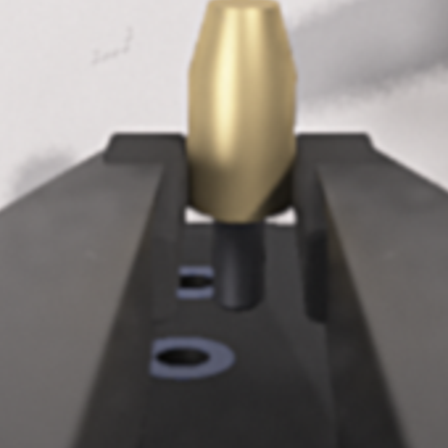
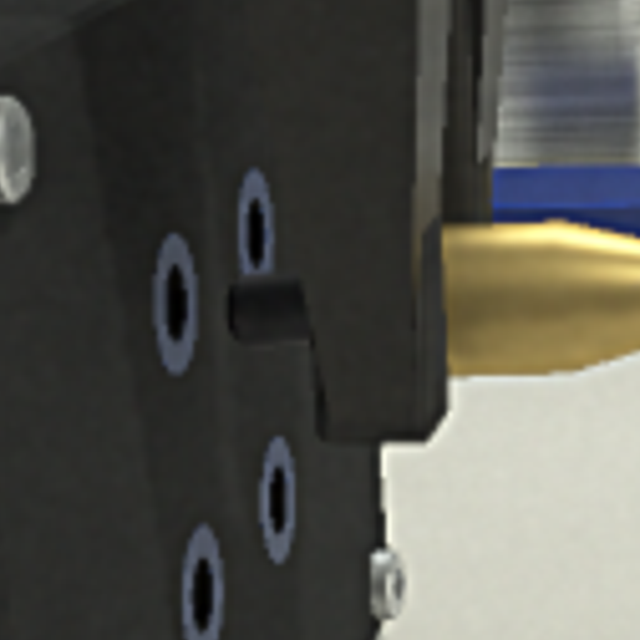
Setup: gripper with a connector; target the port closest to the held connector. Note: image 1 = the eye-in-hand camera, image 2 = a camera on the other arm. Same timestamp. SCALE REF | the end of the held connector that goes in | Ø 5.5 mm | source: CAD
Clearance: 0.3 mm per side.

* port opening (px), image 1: [182, 357]
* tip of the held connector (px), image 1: [237, 304]
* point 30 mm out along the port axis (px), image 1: [182, 78]
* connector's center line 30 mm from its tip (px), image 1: [243, 19]
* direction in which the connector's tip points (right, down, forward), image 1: [-0.02, 0.95, 0.31]
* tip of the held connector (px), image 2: [233, 310]
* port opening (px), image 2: [175, 304]
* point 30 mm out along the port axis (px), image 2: [565, 298]
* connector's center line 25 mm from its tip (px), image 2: [569, 297]
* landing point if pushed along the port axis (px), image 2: [152, 312]
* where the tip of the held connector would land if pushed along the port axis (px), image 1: [237, 361]
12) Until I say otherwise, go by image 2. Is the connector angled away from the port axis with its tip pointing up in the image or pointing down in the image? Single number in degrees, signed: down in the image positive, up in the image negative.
1
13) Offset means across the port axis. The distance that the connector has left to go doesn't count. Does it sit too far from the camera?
No.
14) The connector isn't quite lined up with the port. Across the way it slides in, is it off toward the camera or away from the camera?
toward
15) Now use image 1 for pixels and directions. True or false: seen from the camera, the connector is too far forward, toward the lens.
True
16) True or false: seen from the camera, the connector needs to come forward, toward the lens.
False
